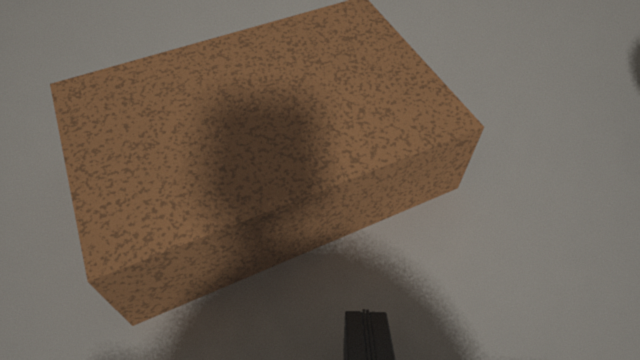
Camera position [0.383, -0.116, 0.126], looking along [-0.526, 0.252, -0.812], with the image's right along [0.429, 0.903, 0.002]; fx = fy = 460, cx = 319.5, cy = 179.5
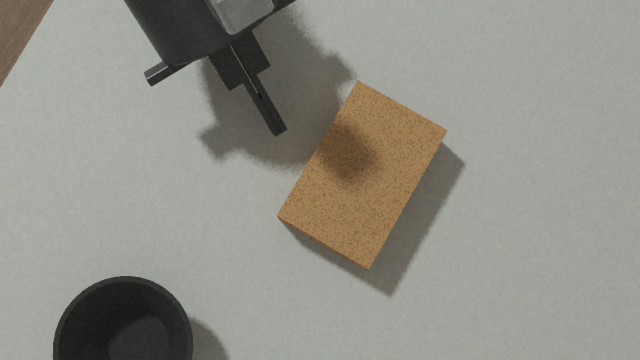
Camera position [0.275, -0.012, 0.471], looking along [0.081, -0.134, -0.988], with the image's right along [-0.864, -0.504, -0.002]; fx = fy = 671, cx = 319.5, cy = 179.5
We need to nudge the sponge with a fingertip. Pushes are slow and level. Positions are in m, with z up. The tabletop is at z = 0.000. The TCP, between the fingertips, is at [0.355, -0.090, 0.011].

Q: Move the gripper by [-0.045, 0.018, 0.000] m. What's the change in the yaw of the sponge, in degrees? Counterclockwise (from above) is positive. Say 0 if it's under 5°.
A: 14

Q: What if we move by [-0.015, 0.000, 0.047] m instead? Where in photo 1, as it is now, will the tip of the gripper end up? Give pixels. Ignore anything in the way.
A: [346, 173]

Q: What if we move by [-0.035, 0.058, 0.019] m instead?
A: [488, 112]
